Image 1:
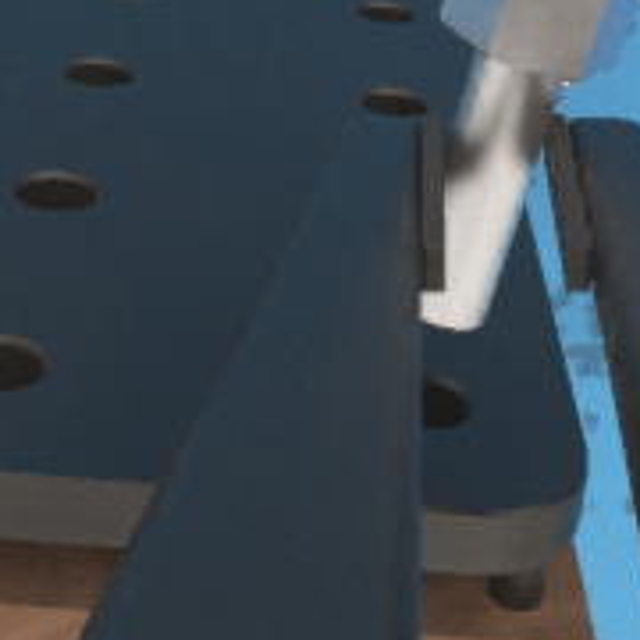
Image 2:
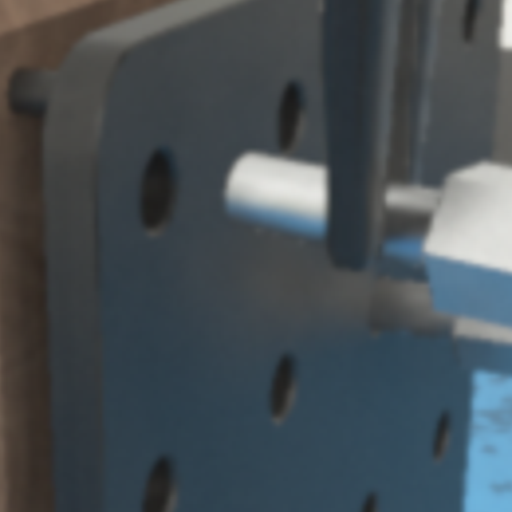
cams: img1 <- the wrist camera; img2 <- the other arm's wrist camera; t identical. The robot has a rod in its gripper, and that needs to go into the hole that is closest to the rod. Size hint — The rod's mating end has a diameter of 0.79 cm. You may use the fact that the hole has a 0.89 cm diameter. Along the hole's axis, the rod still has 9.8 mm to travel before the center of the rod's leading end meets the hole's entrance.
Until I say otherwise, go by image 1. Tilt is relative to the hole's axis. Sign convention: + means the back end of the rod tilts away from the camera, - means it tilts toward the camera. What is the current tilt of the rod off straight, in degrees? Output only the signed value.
+3

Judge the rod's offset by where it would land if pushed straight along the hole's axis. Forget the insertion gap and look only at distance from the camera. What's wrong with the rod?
Too close to the camera.

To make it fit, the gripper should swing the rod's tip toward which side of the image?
Right
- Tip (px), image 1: (439, 313)
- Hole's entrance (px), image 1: (422, 398)
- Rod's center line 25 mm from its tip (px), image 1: (523, 58)
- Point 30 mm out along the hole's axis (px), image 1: (466, 98)
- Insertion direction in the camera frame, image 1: [-0.13, 0.93, 0.35]
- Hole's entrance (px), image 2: (159, 191)
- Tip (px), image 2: (239, 189)
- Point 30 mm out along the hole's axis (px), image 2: (416, 226)
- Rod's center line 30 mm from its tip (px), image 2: (490, 243)
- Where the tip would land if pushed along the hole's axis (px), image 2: (158, 178)
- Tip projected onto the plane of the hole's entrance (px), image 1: (425, 407)

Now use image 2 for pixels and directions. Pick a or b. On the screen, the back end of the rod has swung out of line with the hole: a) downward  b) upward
a

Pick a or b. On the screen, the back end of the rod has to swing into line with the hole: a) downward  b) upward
b

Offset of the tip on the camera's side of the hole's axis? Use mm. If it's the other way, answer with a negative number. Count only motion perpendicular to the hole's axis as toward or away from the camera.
+0.7

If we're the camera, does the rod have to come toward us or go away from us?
away from us
